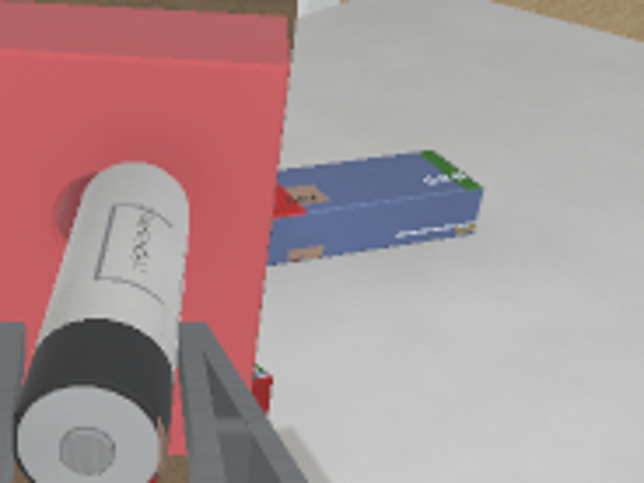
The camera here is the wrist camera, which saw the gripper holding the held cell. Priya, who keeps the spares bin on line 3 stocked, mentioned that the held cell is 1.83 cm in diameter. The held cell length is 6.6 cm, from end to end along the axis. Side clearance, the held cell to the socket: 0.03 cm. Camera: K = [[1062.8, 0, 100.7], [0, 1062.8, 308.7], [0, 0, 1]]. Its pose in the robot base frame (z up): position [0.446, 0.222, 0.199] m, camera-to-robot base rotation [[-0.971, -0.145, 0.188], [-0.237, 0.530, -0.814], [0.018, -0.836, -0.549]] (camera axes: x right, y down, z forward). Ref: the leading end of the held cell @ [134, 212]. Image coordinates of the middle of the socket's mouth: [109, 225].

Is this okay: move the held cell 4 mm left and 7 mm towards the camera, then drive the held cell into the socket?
No. That move goes the wrong way. Swing the held cell's rear end 4° away from the camera, pivoting on its tip. Move the held cell 4 mm left and 7 mm away from the camera. Then push it straight in.

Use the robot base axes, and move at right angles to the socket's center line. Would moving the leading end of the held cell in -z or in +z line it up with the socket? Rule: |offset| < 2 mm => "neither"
-z

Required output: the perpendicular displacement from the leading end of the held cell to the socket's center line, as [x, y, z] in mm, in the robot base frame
[4.8, 0.6, -6.7]
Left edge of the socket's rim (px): [57, 214]
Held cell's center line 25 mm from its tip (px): [120, 282]
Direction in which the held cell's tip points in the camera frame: [0.11, -0.49, 0.86]
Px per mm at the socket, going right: 5.7
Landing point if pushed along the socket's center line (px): [138, 193]
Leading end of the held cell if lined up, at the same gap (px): [105, 245]
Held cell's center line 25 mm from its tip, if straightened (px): [119, 292]
